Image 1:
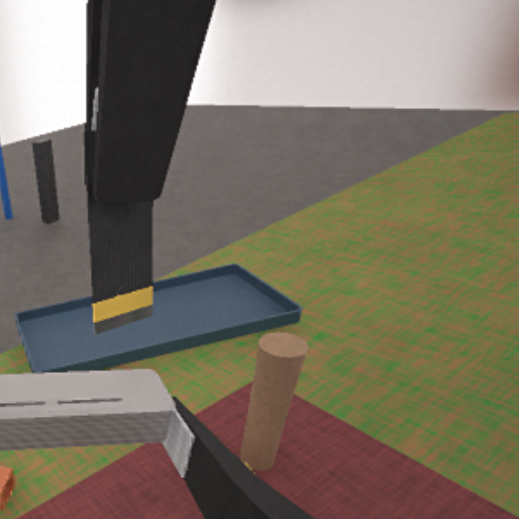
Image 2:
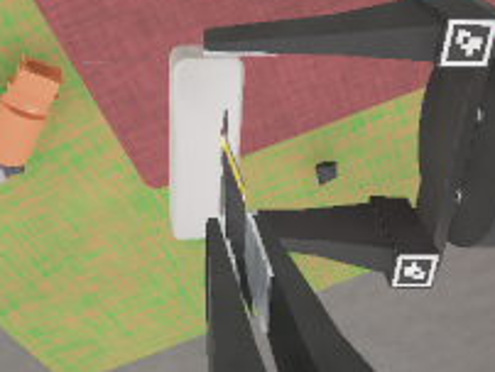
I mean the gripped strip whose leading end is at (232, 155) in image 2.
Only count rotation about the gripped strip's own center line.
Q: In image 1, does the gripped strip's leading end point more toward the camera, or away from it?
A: Away
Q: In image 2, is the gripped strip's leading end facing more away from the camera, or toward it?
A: Away
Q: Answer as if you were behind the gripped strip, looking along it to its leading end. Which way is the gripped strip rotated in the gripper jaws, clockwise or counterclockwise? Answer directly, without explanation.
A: Counterclockwise
